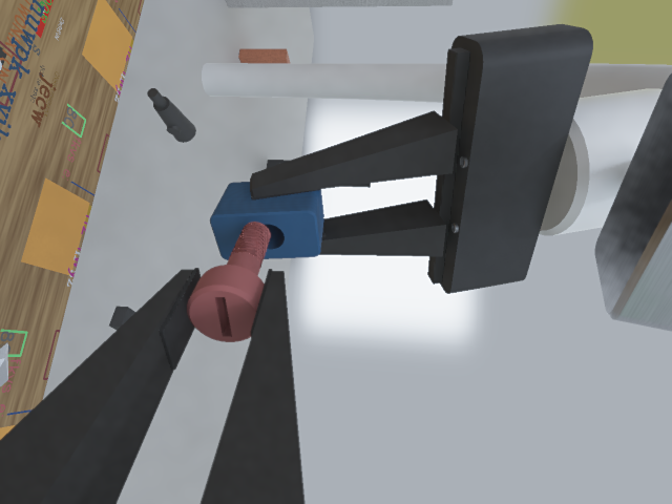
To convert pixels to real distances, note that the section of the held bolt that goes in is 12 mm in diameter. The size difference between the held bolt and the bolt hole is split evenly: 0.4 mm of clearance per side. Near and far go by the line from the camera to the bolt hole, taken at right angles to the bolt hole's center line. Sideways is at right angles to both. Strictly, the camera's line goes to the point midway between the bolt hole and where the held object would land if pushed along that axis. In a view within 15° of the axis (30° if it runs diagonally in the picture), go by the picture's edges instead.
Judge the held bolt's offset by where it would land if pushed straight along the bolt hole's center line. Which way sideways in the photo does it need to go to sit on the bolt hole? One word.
right
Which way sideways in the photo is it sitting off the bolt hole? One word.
left
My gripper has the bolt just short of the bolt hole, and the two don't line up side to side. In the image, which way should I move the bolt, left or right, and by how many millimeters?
Right, 5.4 mm
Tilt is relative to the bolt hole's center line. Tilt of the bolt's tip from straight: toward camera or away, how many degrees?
Away, 5°
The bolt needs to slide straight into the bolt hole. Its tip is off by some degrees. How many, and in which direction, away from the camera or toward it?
5 degrees, away from the camera.
